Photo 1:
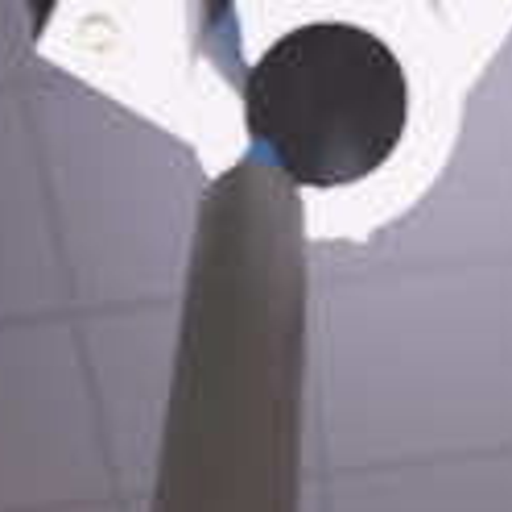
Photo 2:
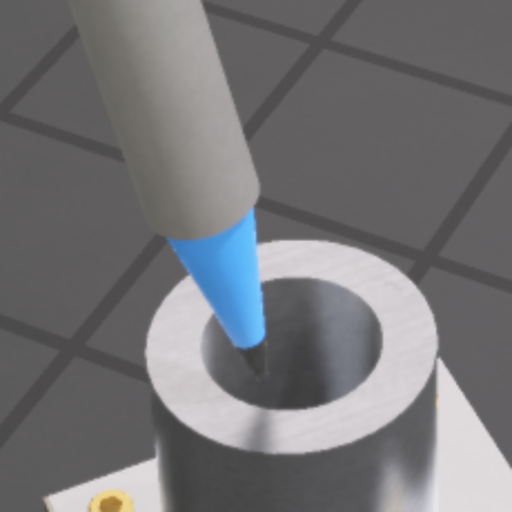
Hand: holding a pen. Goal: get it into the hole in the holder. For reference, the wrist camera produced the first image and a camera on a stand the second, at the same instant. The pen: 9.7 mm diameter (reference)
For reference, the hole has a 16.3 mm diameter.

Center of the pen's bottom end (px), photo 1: (260, 136)
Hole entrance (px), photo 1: (326, 108)
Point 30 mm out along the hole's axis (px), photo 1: (357, 285)
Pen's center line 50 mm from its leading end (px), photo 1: (239, 363)
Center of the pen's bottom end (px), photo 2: (262, 378)
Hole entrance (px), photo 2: (292, 341)
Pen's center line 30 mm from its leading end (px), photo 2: (175, 119)
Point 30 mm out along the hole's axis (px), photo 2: (278, 84)
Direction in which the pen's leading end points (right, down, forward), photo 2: [0.19, 0.81, 0.56]
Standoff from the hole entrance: 2.1 mm
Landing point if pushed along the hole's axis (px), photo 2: (263, 394)
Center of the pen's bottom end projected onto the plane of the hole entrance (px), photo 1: (258, 125)
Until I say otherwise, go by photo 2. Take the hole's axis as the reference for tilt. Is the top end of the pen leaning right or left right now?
Left
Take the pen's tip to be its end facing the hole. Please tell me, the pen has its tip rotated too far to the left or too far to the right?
Too far to the right.
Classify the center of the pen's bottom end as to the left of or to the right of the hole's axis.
Left
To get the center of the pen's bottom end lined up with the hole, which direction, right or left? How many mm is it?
Right, 2.7 mm
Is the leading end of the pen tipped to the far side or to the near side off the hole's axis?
Near side
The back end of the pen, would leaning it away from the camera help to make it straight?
No
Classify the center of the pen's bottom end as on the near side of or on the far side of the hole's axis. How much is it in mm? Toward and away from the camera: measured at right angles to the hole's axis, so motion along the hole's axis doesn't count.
Near side, 6.1 mm
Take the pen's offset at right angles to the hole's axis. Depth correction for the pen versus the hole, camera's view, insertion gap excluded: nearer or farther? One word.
farther
